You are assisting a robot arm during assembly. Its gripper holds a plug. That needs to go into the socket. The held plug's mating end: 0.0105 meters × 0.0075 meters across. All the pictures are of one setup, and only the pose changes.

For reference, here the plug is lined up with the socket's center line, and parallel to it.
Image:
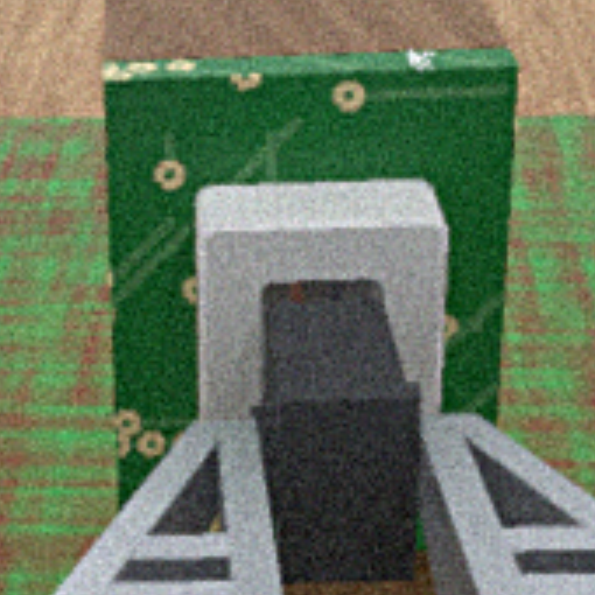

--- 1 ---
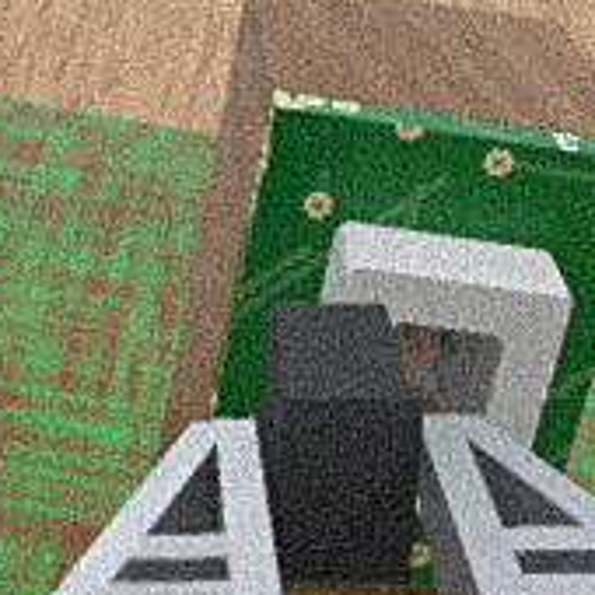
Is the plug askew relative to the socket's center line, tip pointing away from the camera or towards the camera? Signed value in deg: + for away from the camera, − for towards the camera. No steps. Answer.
0
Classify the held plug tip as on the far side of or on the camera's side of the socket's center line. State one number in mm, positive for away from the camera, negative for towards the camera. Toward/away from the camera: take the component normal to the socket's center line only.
-8.8
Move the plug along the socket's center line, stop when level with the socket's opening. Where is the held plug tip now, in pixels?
(311,312)
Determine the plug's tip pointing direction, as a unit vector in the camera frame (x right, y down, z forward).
[0.04, -0.46, 0.89]
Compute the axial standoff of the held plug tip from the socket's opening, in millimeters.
10.1 mm

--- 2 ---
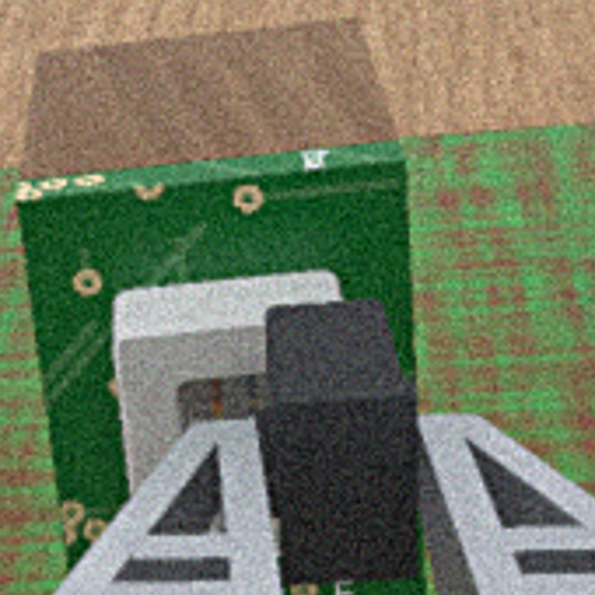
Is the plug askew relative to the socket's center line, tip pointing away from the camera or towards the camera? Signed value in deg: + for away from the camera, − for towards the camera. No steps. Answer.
0
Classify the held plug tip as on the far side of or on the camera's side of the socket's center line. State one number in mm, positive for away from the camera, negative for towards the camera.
-7.8
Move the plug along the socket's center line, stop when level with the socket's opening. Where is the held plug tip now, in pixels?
(316,332)
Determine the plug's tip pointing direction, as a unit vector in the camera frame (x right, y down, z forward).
[0.04, -0.46, 0.89]
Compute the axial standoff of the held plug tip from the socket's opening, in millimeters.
6.7 mm

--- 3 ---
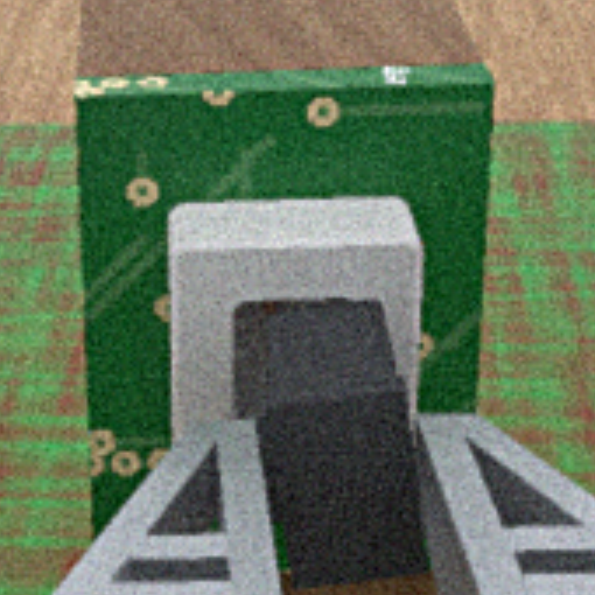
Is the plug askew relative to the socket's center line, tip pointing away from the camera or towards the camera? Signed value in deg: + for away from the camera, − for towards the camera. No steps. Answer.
1
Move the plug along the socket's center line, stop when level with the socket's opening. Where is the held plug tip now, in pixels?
(332,374)
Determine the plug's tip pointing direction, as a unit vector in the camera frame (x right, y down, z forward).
[0.07, -0.44, 0.89]
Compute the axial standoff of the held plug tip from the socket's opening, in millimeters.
0.6 mm

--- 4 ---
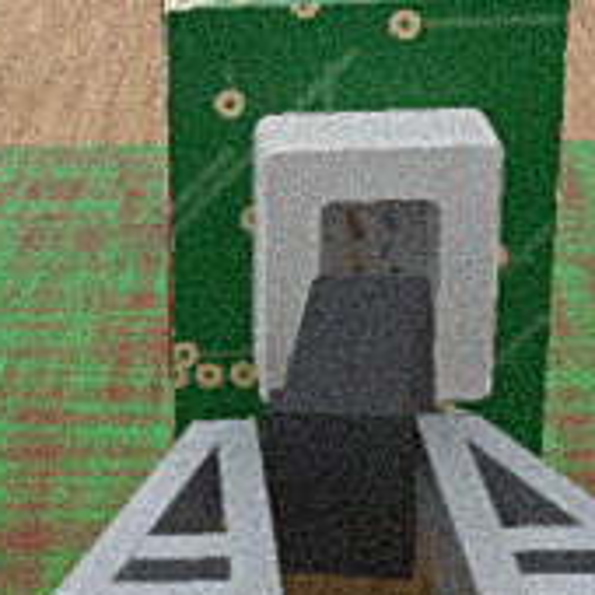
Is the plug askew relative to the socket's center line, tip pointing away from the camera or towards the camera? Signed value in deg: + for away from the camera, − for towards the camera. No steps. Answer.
-8
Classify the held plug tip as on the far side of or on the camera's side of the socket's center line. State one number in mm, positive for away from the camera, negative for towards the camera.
0.8
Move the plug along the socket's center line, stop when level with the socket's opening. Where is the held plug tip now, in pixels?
(361,295)
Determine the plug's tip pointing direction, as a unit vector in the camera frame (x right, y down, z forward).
[0.25, -0.60, 0.76]
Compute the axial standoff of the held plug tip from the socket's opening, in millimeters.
8.5 mm

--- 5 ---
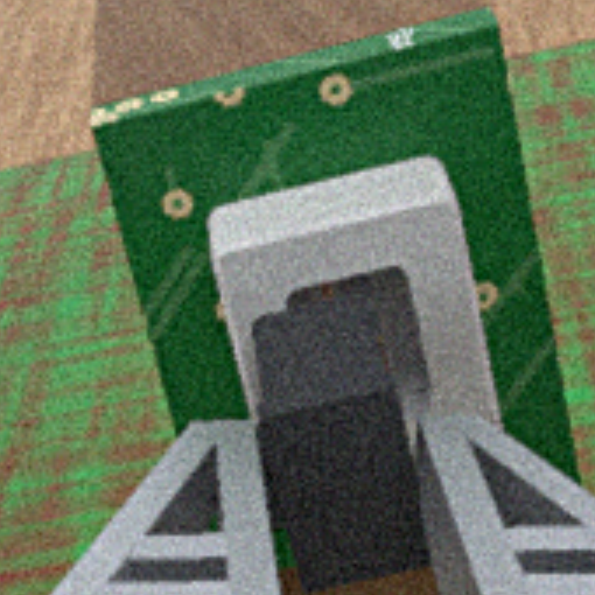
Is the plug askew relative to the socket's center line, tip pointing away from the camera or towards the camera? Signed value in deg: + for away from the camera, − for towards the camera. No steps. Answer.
0
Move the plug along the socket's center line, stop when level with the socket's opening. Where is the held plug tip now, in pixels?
(321,361)
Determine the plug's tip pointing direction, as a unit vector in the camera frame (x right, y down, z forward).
[0.04, -0.46, 0.89]
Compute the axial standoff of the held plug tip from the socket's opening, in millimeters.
2.0 mm

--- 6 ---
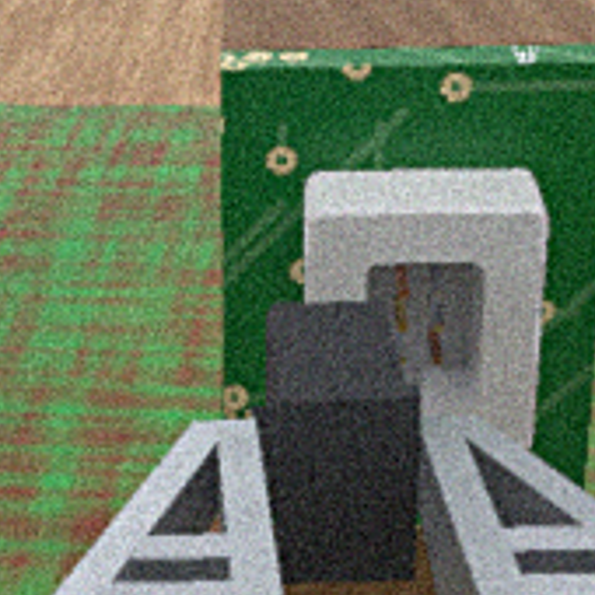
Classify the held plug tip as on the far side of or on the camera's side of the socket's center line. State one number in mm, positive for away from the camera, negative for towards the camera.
-2.7
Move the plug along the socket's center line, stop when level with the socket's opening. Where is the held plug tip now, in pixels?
(320,314)
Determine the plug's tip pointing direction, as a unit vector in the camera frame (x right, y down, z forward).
[0.04, -0.46, 0.89]
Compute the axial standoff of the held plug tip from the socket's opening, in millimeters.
9.7 mm

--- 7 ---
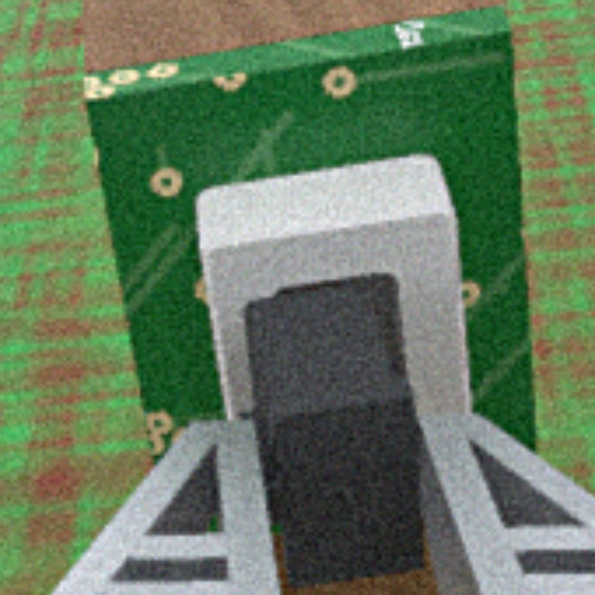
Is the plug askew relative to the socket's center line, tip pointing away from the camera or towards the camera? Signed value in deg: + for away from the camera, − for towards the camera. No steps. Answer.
2
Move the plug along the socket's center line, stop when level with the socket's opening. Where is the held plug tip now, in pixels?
(306,357)
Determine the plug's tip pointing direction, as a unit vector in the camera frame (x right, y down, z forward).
[-0.05, -0.52, 0.85]
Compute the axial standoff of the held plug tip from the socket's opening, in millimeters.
0.6 mm
